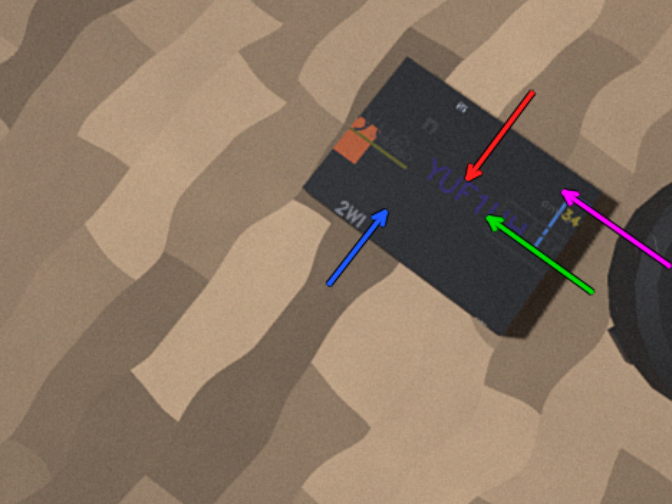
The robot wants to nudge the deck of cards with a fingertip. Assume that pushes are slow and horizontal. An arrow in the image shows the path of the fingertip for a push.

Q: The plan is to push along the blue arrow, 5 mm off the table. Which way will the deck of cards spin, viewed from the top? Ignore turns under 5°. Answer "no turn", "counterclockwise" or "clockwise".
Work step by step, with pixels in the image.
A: The push goes from [329, 283] to [385, 212].
In the image, it goes mostly up.
The center of mass is at [452, 194].
The push's line passes left of the center of mass.
Pushing up, left of the center of mass, turns it clockwise.
Answer: clockwise
